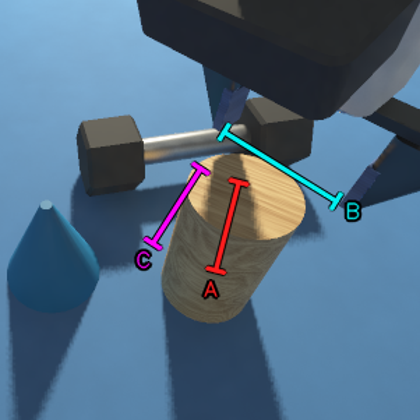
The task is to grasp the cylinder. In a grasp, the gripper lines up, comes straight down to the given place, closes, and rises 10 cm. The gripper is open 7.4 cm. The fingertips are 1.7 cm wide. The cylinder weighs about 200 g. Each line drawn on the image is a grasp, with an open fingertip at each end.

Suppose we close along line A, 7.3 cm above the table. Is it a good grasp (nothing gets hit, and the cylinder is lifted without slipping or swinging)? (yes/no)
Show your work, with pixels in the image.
Open fingertips: (215, 270) and (238, 182)
Way in: clear.
The fingers overlap it by 3.0 cm from their tips.
Width at the pads: 6.3 cm
Once gripped, the pads press on it head-on.
Weight: about 200 g
Center of mass: (221, 244), 0.2 cm horizontally from the middle of where it's gripped
The pads can hold that.
Answer: yes
